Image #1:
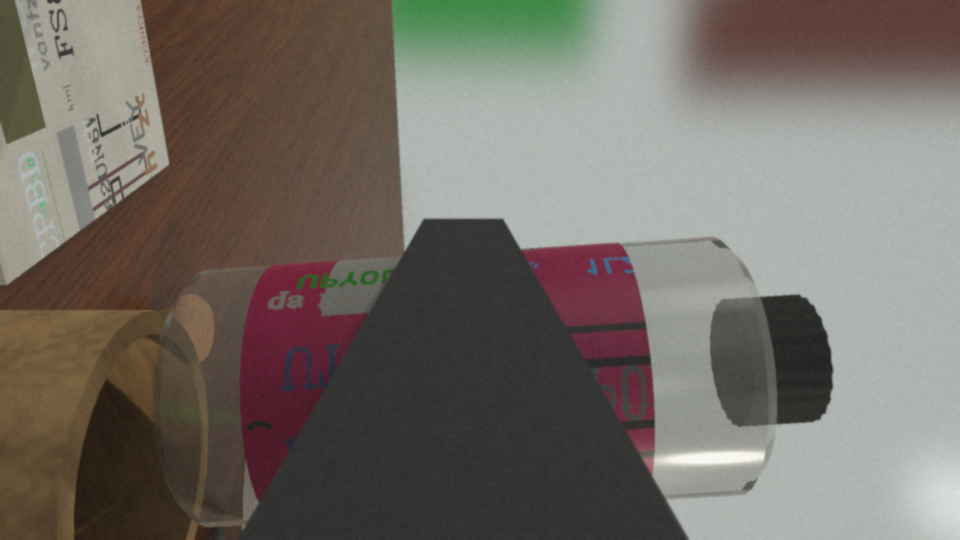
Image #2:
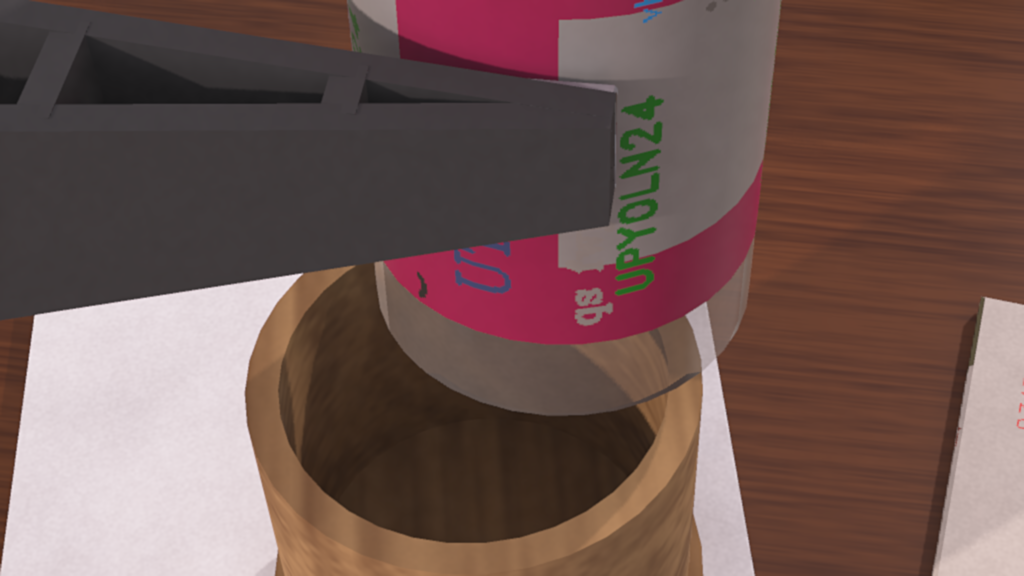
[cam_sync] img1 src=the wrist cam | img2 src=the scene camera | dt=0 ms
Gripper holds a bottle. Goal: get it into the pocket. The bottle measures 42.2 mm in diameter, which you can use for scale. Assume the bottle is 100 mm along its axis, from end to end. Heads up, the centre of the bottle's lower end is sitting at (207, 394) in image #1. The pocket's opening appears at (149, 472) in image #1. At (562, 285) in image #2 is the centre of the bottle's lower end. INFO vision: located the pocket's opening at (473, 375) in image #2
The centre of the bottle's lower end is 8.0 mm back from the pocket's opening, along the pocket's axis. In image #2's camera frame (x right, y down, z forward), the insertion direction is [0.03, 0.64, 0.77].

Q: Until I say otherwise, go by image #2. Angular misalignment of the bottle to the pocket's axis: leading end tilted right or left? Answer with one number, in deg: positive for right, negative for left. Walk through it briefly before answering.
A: Leading end at (562, 285)
30 mm back along its center line: (563, 81)
If it were straight, that would be at (559, 95)
The difference has a component of 5.2 px right
At about 9.81 px/mm, that's 5.2 / 9.81 = 0.5 mm
Its rear end leans asin(0.5 / 30) = 1° that way, so its leading end points left
So: -1

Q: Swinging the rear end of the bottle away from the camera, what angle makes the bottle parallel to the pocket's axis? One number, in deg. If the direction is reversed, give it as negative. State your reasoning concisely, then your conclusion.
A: If it were straight, the bottle would be seen about 40° from end-on
It's seen about 44° from end-on
Its rear end leans 44 - 40 = 4° away from the camera, so its leading end points toward the camera
So: -4

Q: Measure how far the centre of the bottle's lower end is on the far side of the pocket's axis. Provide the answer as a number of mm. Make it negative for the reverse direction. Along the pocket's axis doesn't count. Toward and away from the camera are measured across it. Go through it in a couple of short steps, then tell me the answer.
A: Image #2: leading end at (562, 285), pocket at (473, 375)
Image #1: leading end at (207, 394), pocket at (149, 472)
Let g be the gap along the axis, d the offset away from image #2's camera, and s the offset to the right in image #2
s ≈ 10.7 mm
In image #2 it looks 9.5 mm out along the axis: 0.6 g + 0.8 d - 0.03 s = 9.5
In image #1 it looks 7.4 mm out along the axis: 0.92 g - 0.33 d + 0.2 s = 7.4
Solving: g = 8.0 mm, d = 6.3 mm
So: 6.3
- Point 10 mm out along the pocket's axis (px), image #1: (211, 471)
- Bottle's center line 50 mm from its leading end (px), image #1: (503, 376)
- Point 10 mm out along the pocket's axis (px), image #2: (468, 321)
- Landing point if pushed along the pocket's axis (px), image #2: (563, 328)
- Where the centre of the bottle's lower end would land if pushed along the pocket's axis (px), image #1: (159, 394)

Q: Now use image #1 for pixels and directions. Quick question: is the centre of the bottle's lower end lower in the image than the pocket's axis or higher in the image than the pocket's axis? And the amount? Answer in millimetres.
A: Higher, 12.4 mm

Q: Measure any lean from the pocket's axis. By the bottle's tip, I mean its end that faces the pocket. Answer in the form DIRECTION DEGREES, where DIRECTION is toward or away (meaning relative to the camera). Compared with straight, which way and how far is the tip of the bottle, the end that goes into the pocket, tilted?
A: away 3

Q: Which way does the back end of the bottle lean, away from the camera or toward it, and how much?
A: Toward the camera, 3 degrees.
